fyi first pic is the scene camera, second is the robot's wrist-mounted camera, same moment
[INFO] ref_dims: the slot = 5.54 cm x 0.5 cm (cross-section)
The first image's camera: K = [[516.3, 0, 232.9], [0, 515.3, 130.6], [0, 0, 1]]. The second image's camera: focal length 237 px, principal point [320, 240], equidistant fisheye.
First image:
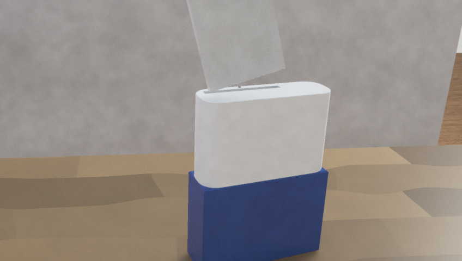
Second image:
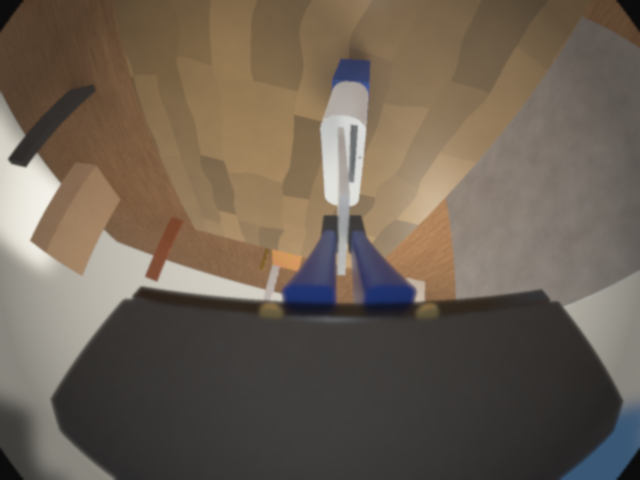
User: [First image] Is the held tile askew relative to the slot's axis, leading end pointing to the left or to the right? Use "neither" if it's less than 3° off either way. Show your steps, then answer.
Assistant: Leading end at [247, 79]
30 mm back along its center line: [238, 34]
If it were straight, that would be at [250, 33]
The difference has a component of 12.3 px to the left
At about 1.59 px/mm, that's 12.3 / 1.59 = 7.7 mm
Its back end leans asin(7.7 / 30) = 15° that way, so its leading end points to the right
So: Right
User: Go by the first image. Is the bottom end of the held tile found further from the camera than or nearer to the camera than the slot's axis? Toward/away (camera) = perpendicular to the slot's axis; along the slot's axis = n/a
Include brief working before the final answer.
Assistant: The first image: leading end at [247, 79], slot at [242, 89]
The second image: leading end at [340, 163], slot at [352, 156]
Let g be the gap along the axis, d the offset away from the first image's camera, and s the offset to the right in the first image
s ≈ 2.9 mm
In the first image it looks 6.5 mm out along the axis: 0.96 g + 0.29 d = 6.5
In the second image it looks -7.8 mm across the axis (right is positive): 0.93 d - 0.38 s = -7.8
Solving: g = 8.9 mm, d = -7.2 mm
So: Nearer
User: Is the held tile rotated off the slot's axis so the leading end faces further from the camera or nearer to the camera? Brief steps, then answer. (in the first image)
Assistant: If it were straight, the held tile would be seen about 75° from end-on
It's seen about 77° from end-on
Its back end leans 77 - 75 = 2° further from the camera, so its leading end points nearer to the camera
So: Nearer
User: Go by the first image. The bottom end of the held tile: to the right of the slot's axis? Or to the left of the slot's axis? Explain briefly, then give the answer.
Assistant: Leading end at [247, 79], slot at [242, 89]
Gap along the axis ≈ 8.9 mm
Pushed straight in, it lands at [247, 92]
Its miss has a component of 4.4 px to the right
Scale that way ≈ 1.51 px/mm
Offset = 4.4 / 1.51 = 2.9 mm
So: Right
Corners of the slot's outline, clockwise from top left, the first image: [202, 91], [277, 85], [281, 87], [205, 93]
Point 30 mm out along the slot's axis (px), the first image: [245, 44]
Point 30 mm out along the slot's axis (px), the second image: [348, 186]
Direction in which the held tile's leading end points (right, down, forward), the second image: [0.05, -0.74, 0.67]
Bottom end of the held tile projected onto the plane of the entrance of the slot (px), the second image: [341, 155]
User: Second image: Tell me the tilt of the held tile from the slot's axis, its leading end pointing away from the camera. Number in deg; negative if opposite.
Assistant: 14
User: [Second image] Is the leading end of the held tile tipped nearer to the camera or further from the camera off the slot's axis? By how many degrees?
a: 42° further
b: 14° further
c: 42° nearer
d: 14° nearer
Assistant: b
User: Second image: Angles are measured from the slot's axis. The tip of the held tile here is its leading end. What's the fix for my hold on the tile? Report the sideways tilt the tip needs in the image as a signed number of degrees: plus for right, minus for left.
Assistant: 7°
